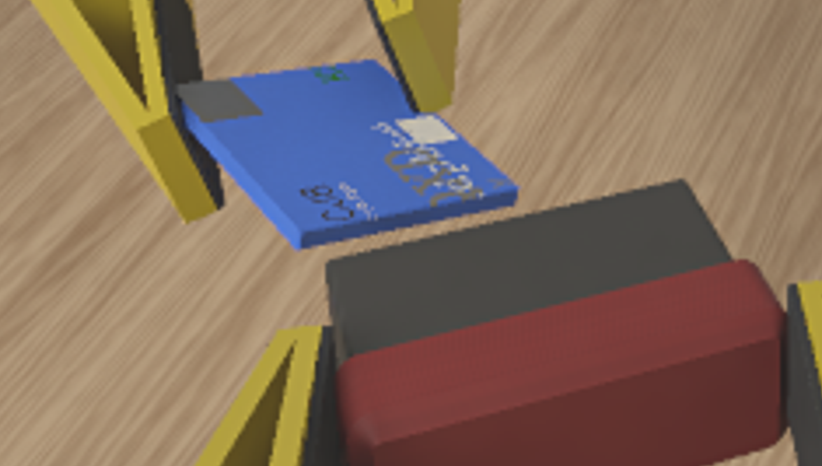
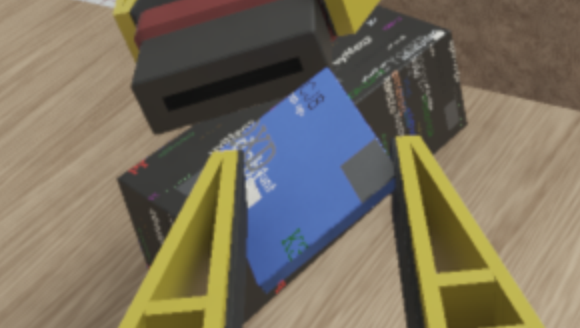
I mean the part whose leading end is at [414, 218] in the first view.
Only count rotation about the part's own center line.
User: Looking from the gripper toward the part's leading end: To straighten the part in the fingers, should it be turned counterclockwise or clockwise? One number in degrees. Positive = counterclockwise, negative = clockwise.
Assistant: -30

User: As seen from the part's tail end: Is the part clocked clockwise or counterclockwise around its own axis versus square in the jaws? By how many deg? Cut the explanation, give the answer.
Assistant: 30° counterclockwise

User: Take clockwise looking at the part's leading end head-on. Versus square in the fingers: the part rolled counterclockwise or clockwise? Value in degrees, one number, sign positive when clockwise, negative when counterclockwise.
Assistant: 30
